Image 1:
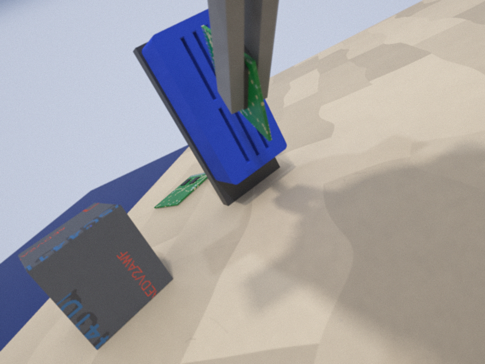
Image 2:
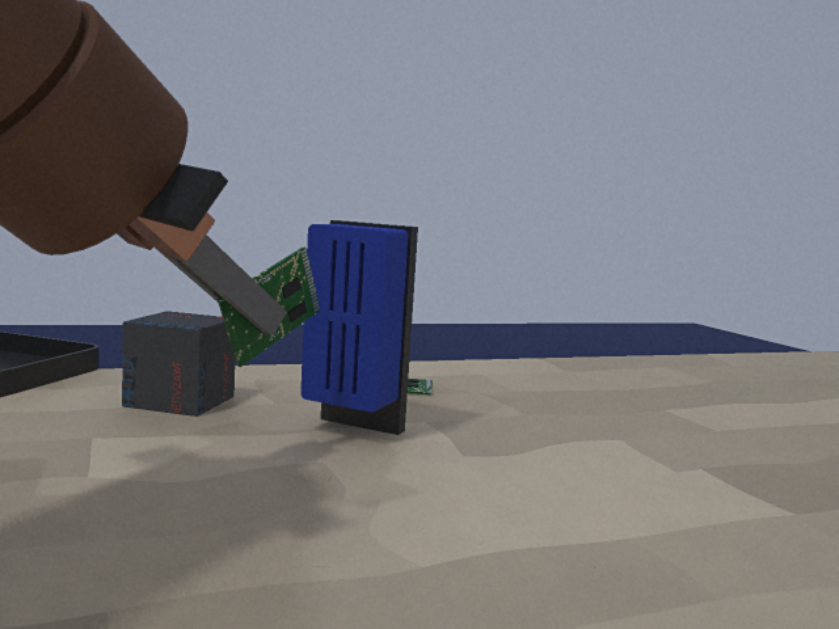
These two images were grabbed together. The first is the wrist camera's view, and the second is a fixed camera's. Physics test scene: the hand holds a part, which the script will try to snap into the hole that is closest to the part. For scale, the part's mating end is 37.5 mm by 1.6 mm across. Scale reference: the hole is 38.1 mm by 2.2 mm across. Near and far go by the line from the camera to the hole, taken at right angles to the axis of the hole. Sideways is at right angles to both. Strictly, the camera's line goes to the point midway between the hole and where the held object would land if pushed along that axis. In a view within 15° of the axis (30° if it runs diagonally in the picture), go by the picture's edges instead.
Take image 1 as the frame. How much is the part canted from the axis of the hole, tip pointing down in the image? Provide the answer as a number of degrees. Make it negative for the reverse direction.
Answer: -25

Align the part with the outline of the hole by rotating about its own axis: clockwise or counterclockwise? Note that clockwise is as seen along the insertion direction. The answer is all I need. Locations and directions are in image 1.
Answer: counterclockwise

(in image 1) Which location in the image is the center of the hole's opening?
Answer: [199, 69]

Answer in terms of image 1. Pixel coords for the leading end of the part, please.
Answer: [213, 61]

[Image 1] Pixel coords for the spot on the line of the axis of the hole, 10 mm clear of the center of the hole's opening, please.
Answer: [205, 65]

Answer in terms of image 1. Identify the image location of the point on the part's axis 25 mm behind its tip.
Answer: [232, 77]

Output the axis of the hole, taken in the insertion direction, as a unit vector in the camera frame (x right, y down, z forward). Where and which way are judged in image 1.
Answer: [-0.46, -0.09, 0.88]

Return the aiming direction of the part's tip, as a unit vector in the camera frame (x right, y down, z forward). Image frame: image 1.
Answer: [-0.42, -0.56, 0.72]

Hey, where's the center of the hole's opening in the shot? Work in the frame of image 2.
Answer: [332, 276]

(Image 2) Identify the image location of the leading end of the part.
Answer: [312, 278]

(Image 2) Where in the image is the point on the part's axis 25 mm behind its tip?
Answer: [277, 302]

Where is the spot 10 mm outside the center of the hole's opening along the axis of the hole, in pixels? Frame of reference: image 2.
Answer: [323, 277]

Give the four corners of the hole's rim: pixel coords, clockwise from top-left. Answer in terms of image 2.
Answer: [332, 240], [336, 240], [332, 311], [329, 310]

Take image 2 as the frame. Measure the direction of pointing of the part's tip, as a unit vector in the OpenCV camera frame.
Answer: [0.60, -0.48, 0.64]

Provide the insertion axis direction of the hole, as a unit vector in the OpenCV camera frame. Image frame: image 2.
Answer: [0.40, -0.11, 0.91]

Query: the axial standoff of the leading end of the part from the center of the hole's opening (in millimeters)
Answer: 20.6

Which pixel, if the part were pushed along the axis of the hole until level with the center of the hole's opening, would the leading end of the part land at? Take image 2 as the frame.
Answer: [332, 276]

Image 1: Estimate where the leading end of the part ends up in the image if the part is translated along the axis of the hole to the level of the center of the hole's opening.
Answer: [199, 69]

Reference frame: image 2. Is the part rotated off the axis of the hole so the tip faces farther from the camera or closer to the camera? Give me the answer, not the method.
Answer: closer

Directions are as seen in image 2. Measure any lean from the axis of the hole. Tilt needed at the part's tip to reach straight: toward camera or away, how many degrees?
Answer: Away, 21°
